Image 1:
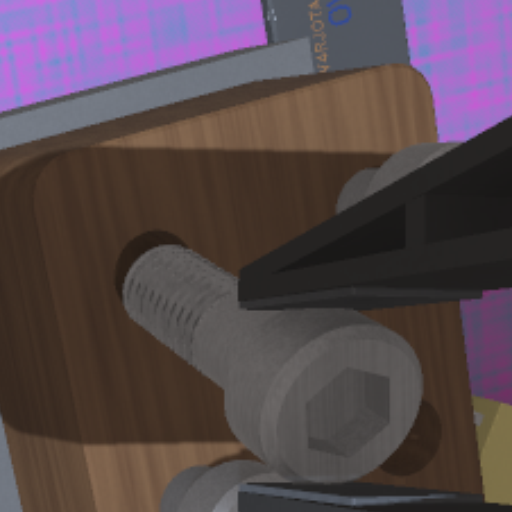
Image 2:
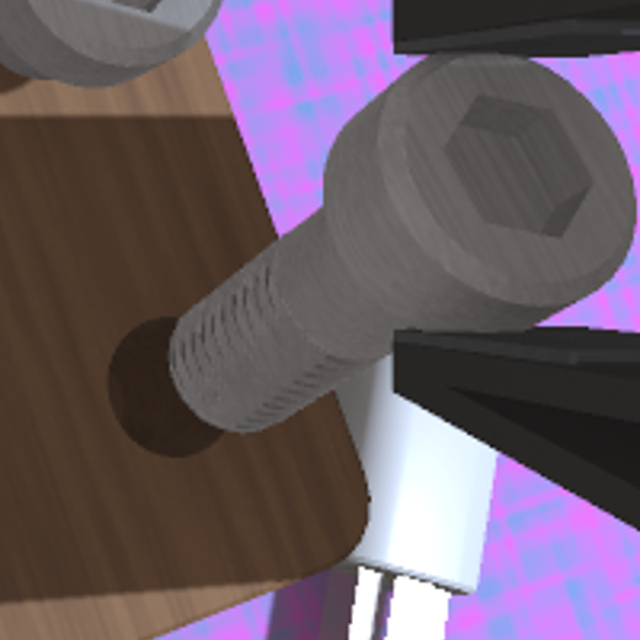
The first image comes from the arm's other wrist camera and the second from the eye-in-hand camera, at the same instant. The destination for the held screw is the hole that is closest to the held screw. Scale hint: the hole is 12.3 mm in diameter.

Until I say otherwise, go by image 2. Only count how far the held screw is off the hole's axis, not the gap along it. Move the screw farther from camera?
No
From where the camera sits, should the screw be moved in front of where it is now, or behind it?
in front
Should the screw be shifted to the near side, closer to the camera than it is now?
Yes
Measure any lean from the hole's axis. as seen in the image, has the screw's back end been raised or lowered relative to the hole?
it's been raised.
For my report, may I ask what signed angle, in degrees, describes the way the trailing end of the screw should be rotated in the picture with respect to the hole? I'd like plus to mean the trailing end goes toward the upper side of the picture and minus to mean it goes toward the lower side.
-12.6°
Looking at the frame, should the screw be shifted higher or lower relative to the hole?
Lower
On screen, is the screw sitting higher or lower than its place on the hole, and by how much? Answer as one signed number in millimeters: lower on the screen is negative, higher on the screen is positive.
+0.7 mm
